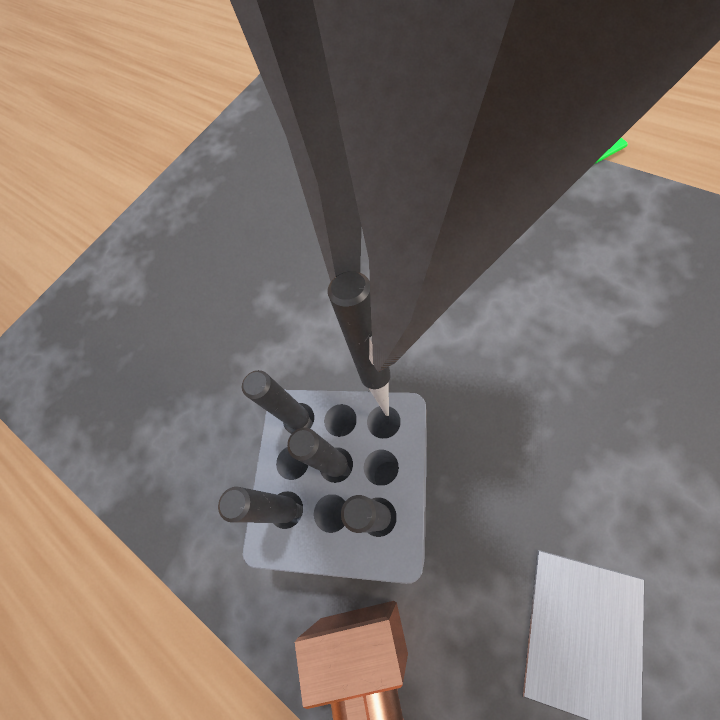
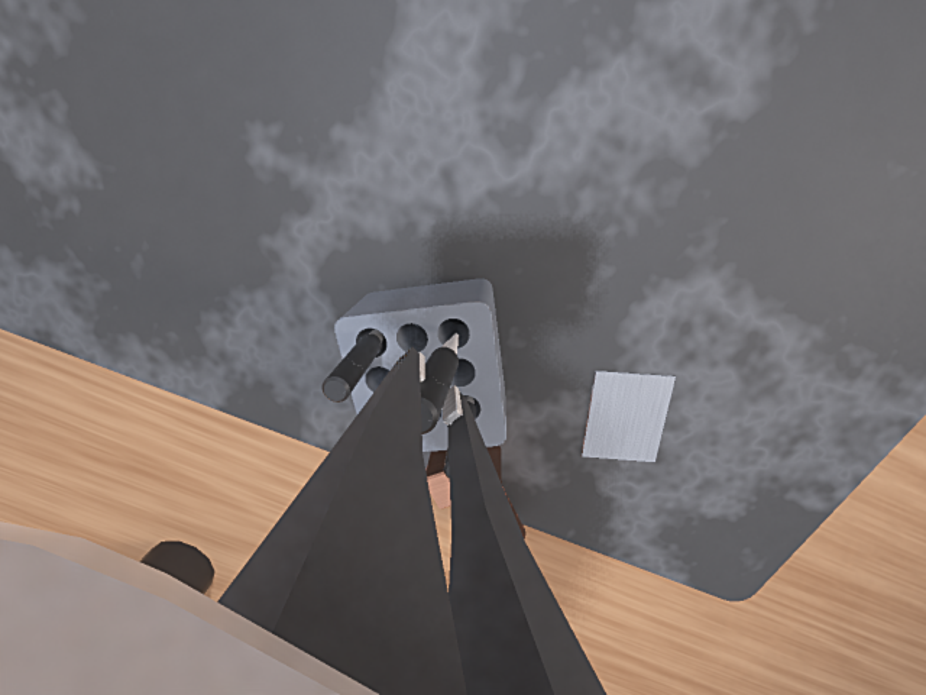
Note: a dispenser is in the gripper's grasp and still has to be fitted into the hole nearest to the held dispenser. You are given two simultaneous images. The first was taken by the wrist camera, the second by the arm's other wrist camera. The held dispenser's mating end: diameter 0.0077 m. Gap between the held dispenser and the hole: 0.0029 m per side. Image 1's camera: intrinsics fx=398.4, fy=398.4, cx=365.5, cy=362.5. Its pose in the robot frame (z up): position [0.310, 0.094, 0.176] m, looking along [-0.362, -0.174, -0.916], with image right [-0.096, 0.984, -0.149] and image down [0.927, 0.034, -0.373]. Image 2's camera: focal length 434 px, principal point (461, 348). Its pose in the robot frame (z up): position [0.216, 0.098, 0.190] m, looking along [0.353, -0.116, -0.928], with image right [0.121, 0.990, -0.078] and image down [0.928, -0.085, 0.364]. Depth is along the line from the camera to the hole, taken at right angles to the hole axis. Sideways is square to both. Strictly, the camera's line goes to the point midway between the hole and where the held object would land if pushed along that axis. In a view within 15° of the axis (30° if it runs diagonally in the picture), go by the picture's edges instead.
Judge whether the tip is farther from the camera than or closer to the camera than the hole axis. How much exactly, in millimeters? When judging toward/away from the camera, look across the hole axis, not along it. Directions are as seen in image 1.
0.4 mm farther
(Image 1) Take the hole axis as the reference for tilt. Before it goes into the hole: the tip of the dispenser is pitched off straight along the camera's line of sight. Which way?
Toward the lens
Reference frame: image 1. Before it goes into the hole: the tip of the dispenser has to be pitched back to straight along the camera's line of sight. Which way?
Away from the lens
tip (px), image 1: (387, 414)
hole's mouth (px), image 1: (383, 421)
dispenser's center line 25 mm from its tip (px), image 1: (379, 387)
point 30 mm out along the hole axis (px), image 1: (373, 400)
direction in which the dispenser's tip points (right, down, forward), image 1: [0.15, 0.47, 0.87]
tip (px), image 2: (456, 335)
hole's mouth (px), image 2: (453, 333)
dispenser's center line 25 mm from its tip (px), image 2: (447, 353)
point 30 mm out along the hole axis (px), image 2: (445, 362)
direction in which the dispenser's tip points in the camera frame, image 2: [0.11, -0.27, 0.96]
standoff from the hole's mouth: 6.8 mm
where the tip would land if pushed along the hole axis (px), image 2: (457, 330)
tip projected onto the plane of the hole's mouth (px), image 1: (388, 418)
